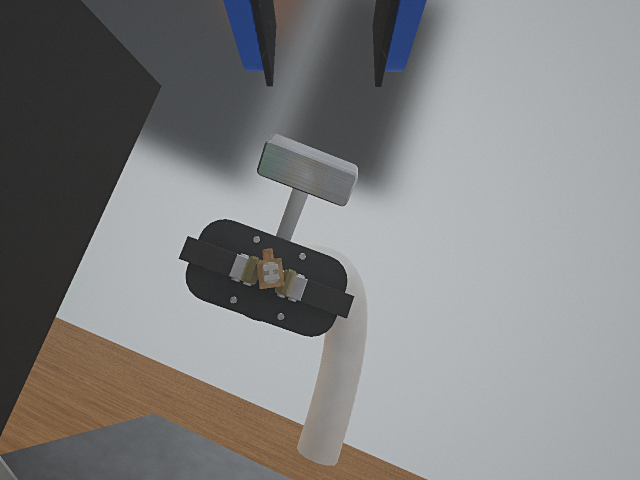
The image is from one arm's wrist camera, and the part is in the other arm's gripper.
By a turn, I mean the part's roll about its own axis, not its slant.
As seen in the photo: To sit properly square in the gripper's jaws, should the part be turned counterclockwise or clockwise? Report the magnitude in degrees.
clockwise, 27 deg
